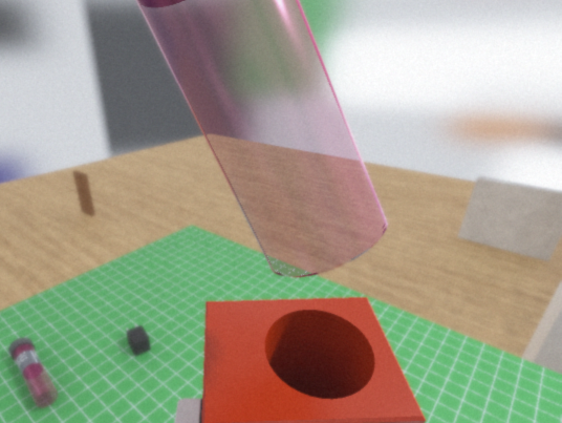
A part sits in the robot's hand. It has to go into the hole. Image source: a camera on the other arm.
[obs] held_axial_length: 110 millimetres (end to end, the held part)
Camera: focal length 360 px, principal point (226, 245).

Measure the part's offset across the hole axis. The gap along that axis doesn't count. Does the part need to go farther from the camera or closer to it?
Closer to the camera, by 0.7 mm.
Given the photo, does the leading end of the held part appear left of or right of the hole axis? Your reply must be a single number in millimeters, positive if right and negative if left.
-2.3
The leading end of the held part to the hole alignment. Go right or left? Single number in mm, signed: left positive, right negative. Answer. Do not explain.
-2.3
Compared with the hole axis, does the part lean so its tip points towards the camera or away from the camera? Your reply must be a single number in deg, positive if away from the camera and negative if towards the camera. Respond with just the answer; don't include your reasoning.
-10
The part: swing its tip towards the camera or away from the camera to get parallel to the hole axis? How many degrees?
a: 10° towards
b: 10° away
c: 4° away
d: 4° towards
b
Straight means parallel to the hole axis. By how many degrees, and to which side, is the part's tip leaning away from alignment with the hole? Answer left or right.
31 degrees, right
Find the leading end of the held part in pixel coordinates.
(327, 247)
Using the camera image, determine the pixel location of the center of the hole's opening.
(318, 348)
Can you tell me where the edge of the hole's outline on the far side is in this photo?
(325, 311)
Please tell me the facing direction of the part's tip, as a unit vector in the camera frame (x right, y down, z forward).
[0.45, 0.86, 0.24]
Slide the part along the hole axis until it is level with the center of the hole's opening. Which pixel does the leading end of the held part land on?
(309, 344)
